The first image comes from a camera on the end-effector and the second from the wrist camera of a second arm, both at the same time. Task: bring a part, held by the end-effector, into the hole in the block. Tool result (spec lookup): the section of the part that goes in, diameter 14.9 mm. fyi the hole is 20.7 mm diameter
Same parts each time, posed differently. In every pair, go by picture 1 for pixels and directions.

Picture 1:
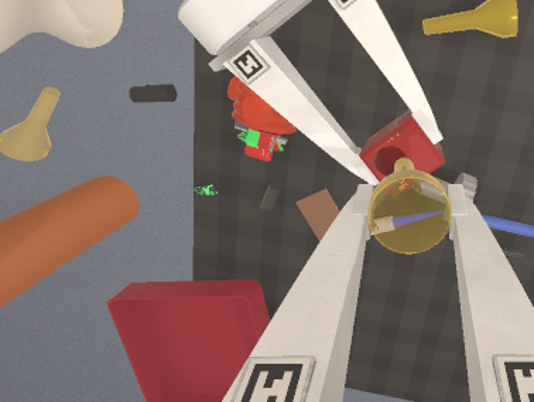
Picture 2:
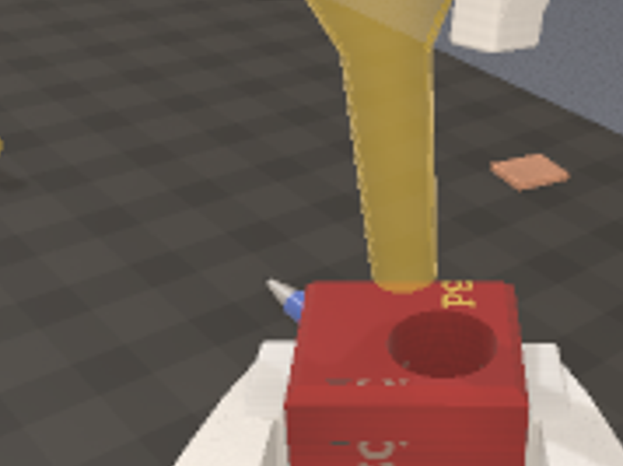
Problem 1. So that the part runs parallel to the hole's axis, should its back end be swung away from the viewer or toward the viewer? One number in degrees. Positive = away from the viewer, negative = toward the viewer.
1
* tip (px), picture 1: (403, 167)
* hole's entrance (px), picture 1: (390, 161)
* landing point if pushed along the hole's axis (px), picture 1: (404, 161)
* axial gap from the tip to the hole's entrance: 11.5 mm

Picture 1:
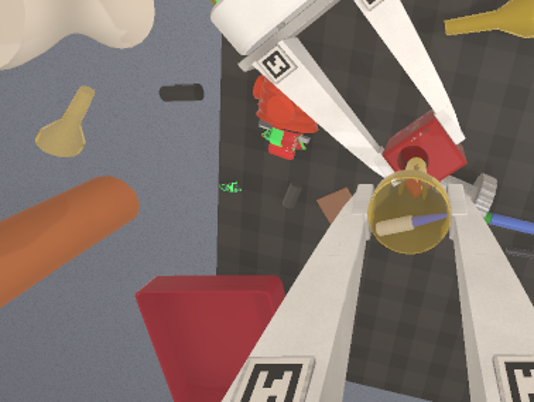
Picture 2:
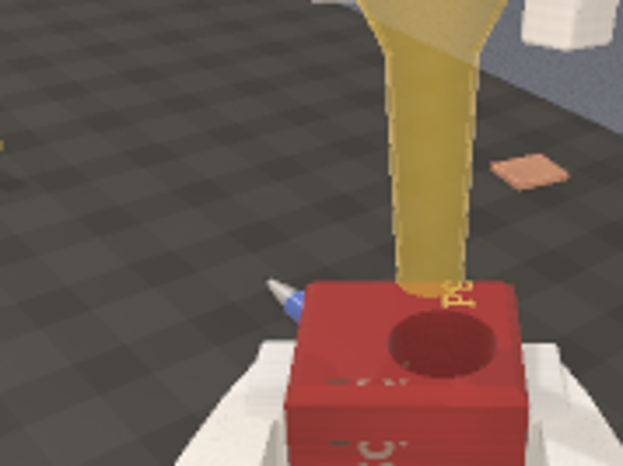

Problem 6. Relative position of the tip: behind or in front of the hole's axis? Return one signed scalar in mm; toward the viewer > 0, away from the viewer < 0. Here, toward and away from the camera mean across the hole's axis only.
0.6

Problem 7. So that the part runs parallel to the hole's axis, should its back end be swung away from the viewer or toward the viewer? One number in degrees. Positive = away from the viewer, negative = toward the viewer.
0
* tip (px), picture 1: (416, 166)
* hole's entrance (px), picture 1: (413, 160)
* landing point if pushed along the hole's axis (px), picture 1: (417, 160)
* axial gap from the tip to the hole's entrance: 13.4 mm

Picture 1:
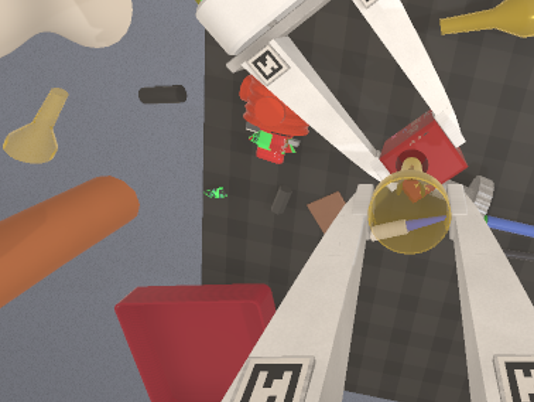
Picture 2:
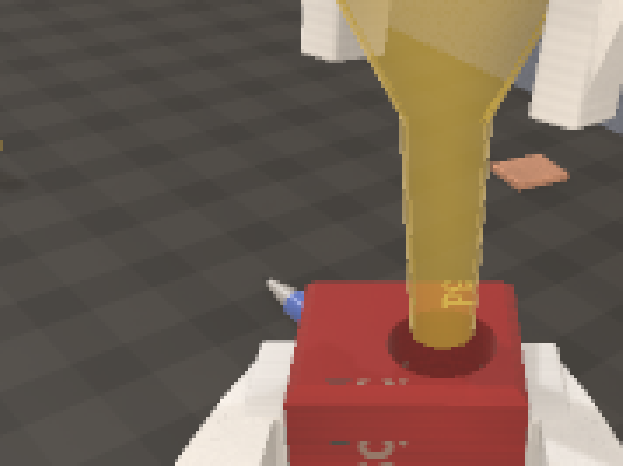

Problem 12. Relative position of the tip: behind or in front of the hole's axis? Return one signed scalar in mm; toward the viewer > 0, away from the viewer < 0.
0.0

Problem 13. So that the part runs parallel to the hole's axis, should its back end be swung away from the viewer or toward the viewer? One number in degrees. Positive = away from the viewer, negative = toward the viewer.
0
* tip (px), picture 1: (411, 166)
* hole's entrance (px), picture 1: (412, 165)
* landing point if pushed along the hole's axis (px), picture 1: (412, 165)
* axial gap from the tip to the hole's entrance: 3.3 mm

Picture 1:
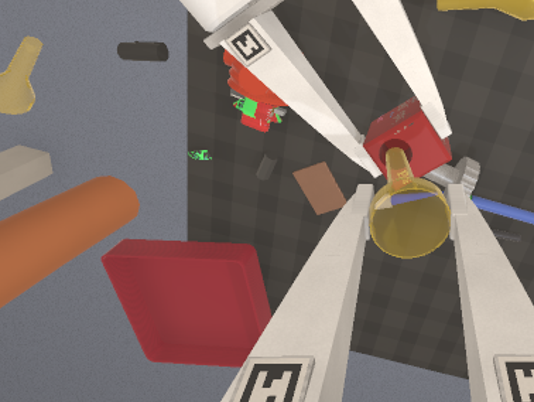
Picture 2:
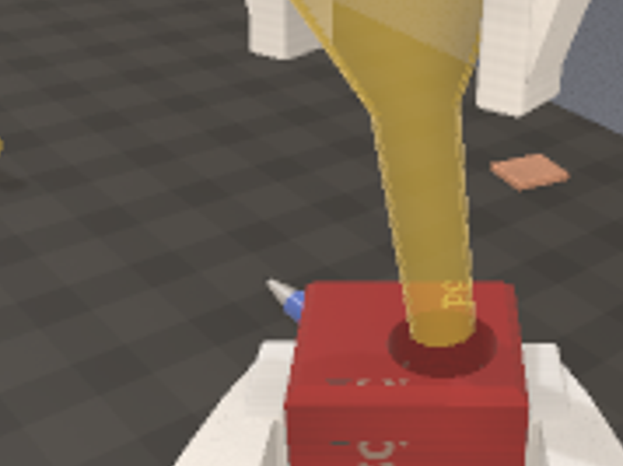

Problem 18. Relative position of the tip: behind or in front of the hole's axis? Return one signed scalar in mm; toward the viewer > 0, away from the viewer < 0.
0.0
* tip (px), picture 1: (395, 156)
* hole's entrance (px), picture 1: (395, 154)
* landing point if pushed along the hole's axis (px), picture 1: (395, 154)
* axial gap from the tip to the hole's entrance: 3.0 mm

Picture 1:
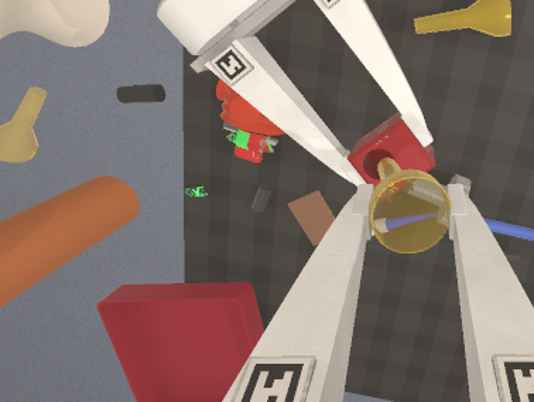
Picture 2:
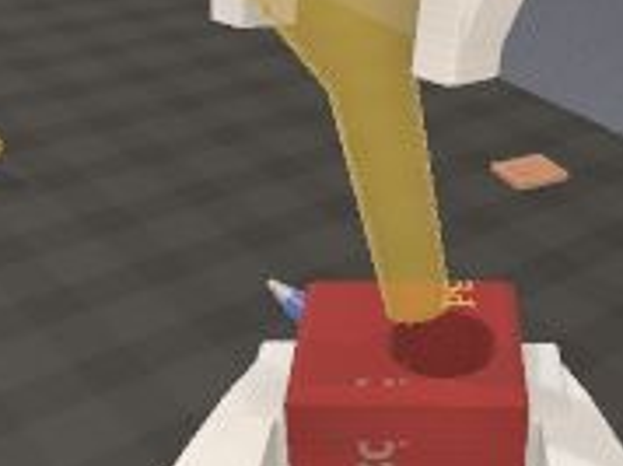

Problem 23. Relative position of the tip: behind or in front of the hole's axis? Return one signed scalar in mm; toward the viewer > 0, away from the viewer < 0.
1.6

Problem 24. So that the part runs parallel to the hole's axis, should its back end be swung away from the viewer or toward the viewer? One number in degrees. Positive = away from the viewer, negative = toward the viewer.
4
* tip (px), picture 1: (387, 167)
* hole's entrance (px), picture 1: (379, 164)
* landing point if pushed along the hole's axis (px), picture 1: (387, 164)
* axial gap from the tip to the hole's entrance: 6.0 mm
